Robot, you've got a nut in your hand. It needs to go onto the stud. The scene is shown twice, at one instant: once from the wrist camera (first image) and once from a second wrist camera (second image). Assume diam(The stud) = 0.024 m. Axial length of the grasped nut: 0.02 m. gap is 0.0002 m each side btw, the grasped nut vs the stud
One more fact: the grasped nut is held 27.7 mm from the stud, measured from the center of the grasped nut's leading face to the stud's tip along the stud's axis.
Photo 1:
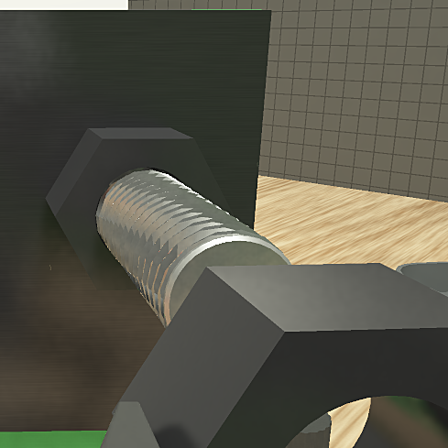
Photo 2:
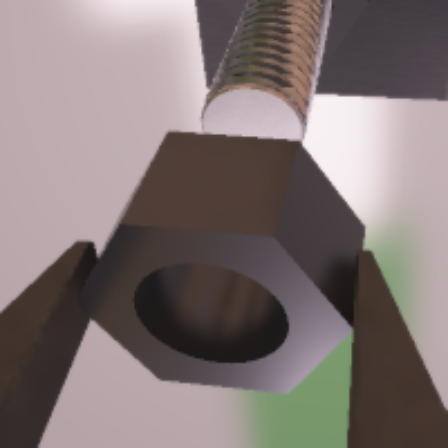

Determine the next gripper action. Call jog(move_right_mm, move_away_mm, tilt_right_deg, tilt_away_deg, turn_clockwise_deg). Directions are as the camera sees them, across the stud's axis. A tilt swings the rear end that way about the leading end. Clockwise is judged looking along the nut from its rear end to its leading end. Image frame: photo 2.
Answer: jog(-3.2, 4.3, 2, -1, 0)
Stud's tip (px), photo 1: x=233, y=303
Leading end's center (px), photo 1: x=279, y=405
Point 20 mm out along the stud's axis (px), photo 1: x=287, y=356
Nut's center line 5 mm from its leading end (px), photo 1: x=299, y=426
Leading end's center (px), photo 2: x=243, y=215
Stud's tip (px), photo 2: x=252, y=128
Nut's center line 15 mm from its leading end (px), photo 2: x=220, y=286
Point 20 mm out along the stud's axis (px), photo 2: x=231, y=196
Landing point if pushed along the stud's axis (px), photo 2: x=270, y=118
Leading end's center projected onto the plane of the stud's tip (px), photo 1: x=207, y=321
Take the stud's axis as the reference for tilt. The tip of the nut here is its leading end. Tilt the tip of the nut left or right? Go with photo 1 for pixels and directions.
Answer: Right
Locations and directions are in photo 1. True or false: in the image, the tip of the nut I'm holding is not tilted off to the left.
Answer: False
